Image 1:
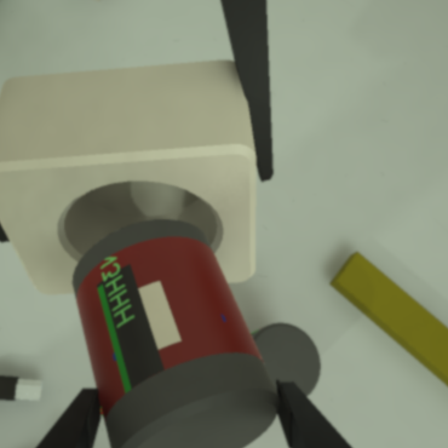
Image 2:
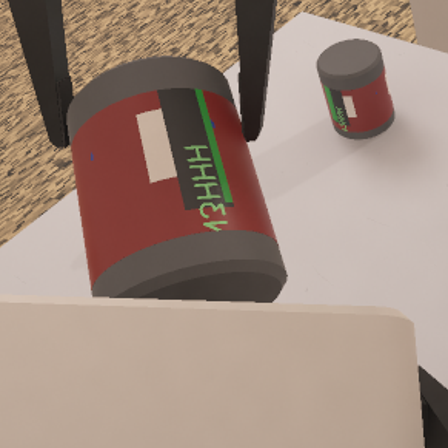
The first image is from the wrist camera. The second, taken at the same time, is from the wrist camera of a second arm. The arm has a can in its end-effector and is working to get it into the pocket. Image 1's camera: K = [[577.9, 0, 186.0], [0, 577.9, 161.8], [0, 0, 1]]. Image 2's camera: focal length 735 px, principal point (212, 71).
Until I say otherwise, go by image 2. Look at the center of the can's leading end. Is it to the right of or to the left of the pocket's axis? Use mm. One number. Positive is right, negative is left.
0.5
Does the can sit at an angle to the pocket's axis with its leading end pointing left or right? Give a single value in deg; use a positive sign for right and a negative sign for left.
17
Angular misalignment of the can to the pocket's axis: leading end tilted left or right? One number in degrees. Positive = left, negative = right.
-17
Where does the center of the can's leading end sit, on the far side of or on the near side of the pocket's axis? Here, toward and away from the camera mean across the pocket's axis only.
far side
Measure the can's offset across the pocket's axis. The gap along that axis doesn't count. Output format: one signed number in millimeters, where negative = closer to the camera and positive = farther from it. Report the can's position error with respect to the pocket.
2.7
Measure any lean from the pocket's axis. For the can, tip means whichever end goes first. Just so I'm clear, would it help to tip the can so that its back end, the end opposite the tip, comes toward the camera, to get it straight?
Yes
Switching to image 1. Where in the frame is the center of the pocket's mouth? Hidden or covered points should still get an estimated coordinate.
(141, 235)
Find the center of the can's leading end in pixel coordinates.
(141, 262)
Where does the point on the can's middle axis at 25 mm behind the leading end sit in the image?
(163, 328)
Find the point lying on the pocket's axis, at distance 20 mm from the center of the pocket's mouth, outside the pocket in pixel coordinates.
(139, 287)
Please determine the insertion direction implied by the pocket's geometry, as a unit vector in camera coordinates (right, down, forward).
[-0.03, -0.73, 0.68]
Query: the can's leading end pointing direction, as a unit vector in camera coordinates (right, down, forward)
[-0.32, -0.68, 0.66]
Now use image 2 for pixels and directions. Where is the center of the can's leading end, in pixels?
(195, 309)
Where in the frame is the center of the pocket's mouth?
(190, 346)
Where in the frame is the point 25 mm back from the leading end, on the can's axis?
(173, 213)
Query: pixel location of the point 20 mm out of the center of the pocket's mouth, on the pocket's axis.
(197, 260)
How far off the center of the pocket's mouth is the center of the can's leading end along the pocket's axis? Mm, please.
9.0 mm
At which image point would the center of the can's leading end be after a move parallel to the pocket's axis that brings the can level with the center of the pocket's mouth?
(192, 349)
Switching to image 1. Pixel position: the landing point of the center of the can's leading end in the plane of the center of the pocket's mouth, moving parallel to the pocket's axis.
(141, 240)
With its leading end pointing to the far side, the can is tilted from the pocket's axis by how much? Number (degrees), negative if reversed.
3
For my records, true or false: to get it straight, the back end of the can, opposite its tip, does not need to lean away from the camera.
False
